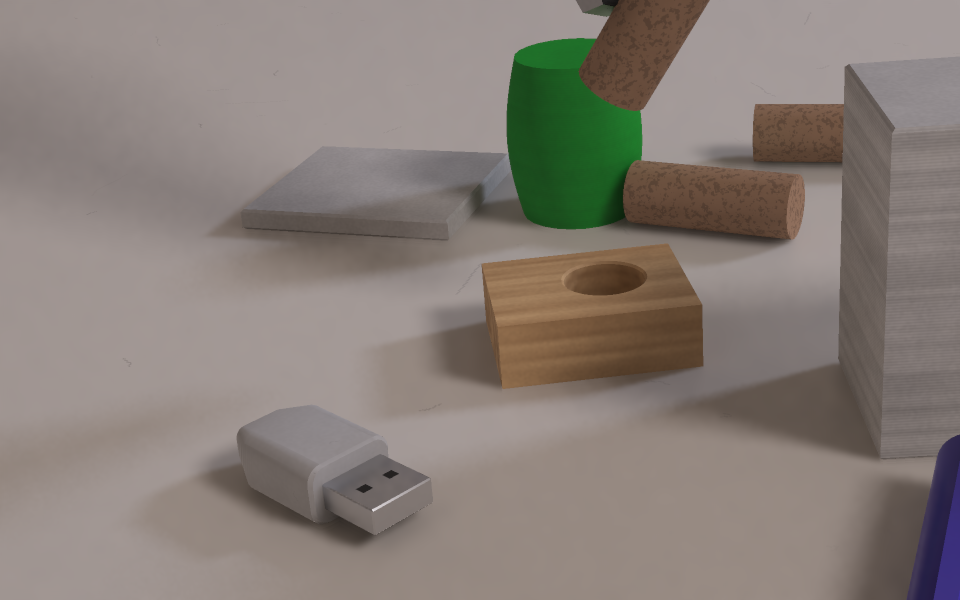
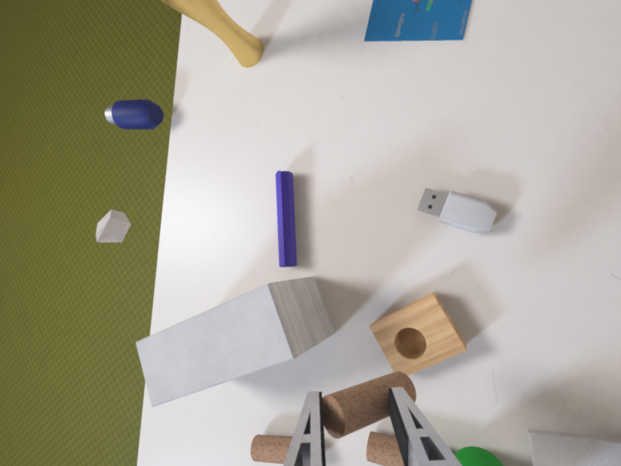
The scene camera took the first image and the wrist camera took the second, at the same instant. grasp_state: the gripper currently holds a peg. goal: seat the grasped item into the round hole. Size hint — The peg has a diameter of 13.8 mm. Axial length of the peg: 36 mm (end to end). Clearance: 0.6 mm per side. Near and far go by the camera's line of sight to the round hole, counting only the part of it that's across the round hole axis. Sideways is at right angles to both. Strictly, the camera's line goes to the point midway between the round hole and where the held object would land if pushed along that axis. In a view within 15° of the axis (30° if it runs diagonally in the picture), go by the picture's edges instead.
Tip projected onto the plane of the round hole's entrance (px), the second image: x=412, y=365
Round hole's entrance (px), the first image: x=604, y=277
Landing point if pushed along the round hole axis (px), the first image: x=619, y=255
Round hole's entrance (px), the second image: x=410, y=343

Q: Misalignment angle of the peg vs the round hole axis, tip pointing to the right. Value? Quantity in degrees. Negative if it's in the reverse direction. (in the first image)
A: -30.4

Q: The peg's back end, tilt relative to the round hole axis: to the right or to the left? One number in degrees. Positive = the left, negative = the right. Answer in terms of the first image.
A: -30.4
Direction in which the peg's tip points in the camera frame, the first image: [-0.43, 0.73, 0.53]
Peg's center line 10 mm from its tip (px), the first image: x=638, y=42
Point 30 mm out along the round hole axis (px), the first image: x=596, y=123

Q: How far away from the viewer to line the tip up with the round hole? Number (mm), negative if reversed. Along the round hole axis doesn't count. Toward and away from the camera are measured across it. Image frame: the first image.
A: -10.1

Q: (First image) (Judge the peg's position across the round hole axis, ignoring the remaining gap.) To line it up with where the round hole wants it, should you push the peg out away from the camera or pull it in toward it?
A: Pull in
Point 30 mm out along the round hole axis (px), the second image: x=401, y=360
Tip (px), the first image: x=612, y=87

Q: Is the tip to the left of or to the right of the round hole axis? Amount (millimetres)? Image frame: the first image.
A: 3.0 mm right

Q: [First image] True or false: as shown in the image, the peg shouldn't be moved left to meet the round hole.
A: False
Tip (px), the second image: x=402, y=389
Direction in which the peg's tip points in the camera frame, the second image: [0.82, 0.00, 0.57]
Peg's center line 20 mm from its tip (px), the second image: x=366, y=403

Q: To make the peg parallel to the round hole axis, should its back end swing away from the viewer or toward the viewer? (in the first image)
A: Away

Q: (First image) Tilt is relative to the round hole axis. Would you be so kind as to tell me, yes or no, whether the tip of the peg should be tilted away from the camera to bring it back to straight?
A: No
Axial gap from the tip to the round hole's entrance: 33.3 mm
